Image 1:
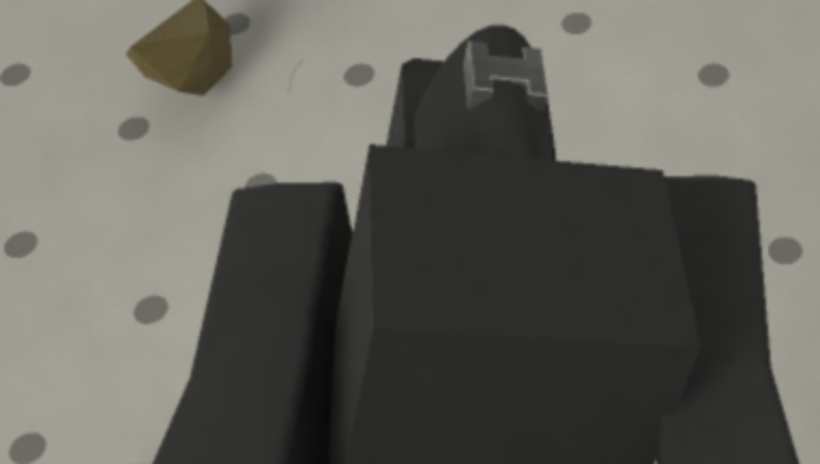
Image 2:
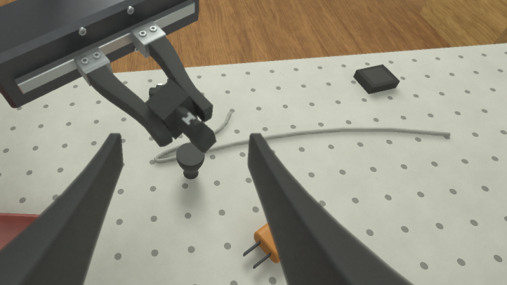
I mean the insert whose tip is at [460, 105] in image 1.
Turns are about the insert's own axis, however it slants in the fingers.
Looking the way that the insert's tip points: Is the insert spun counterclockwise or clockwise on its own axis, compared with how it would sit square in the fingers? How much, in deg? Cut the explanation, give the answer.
Clockwise, 15°
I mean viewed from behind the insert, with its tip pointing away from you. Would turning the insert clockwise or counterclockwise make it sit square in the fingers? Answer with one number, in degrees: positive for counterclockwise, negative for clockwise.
15
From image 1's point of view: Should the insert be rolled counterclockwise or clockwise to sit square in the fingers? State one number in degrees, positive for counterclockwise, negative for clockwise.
15
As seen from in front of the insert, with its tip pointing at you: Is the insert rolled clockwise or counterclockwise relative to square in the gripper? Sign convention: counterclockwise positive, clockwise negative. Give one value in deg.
15
